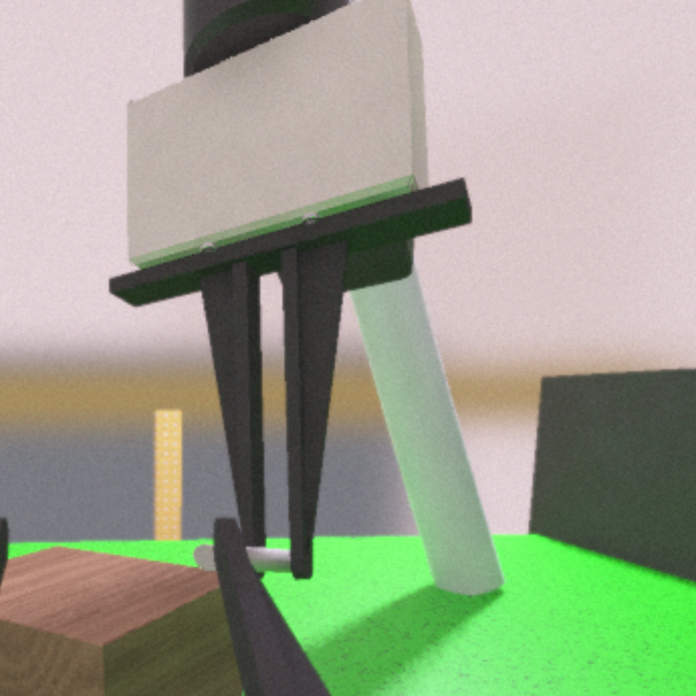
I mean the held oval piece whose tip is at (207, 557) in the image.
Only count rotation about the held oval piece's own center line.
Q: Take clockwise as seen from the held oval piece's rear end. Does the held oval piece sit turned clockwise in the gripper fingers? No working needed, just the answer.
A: No
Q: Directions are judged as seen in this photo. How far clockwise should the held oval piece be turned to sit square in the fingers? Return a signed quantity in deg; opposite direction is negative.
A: -16
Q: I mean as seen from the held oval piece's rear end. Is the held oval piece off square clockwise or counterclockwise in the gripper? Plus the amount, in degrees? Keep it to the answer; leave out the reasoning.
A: 16 degrees counterclockwise
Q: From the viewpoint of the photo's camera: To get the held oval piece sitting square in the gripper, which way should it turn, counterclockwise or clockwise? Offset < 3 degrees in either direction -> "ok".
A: Counterclockwise
